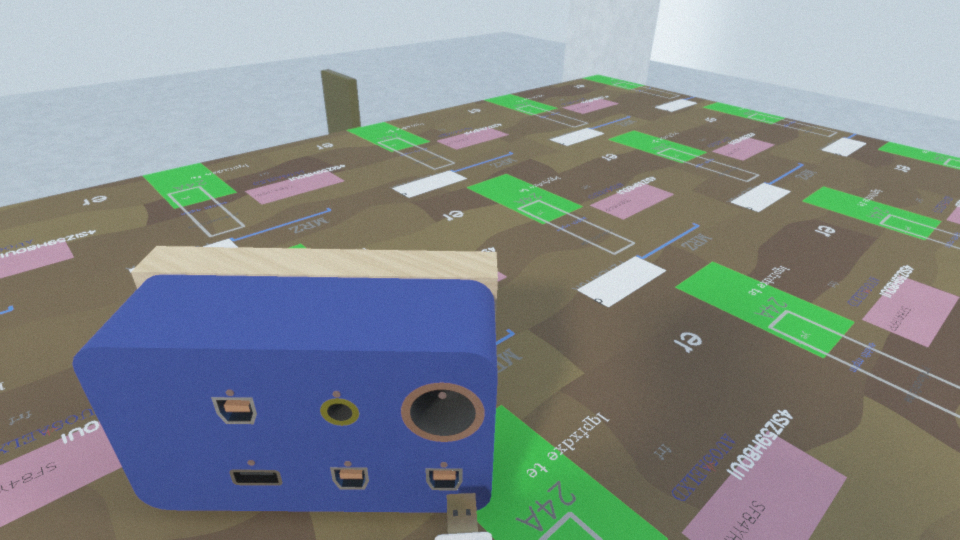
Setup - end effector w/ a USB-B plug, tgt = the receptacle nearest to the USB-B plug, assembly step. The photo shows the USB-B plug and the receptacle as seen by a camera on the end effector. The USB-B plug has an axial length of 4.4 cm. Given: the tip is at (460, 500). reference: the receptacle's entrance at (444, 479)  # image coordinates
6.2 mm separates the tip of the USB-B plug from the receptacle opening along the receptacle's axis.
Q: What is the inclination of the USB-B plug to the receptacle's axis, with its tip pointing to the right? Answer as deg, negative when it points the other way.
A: -4
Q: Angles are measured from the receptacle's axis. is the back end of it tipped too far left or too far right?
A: right
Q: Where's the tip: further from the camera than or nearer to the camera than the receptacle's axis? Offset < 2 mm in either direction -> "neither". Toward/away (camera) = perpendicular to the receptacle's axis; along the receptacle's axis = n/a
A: neither
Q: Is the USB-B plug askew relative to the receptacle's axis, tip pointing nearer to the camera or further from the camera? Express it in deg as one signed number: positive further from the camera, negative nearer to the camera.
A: -5
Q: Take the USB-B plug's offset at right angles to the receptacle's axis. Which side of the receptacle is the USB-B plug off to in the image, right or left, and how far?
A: Right, 5.1 mm
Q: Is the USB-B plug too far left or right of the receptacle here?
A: right
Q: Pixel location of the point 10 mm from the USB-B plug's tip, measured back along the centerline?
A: (462, 534)
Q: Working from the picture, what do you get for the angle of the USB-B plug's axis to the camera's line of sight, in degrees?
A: 60
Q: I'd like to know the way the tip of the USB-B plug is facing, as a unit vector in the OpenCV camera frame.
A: [-0.08, -0.61, 0.79]
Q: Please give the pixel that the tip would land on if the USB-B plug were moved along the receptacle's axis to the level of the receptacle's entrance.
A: (461, 481)
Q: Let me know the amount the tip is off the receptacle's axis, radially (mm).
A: 5.1
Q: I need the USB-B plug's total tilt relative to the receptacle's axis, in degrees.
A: 7
